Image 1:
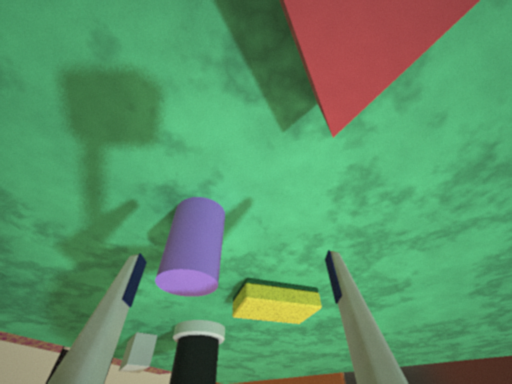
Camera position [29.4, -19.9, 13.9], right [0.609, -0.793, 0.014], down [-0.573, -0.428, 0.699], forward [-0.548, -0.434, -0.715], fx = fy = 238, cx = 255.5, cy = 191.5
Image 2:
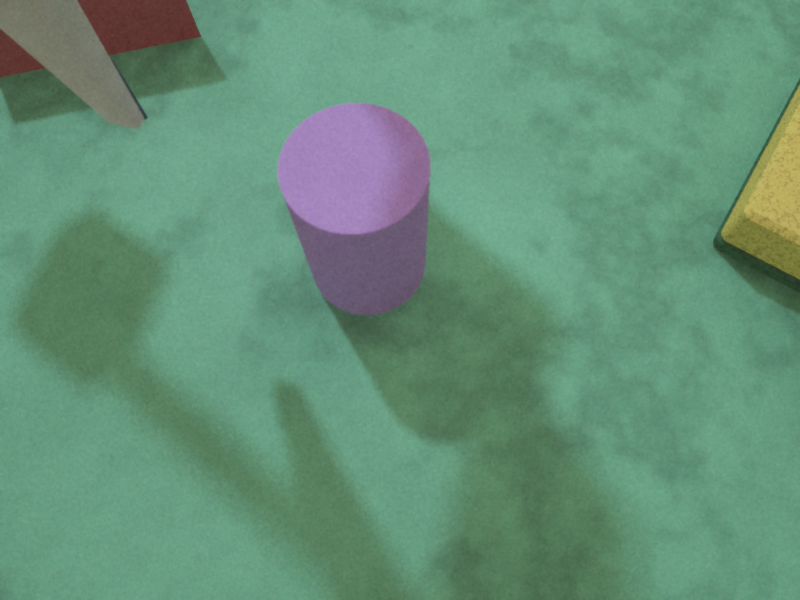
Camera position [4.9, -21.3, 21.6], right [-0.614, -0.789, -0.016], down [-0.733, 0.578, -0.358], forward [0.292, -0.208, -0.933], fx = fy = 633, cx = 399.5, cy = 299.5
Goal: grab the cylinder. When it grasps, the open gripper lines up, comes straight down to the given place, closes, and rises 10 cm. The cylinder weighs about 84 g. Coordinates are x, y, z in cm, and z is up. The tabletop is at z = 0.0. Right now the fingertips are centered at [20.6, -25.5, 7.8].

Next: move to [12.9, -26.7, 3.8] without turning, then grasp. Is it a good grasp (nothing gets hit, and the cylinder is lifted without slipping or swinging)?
Yes.
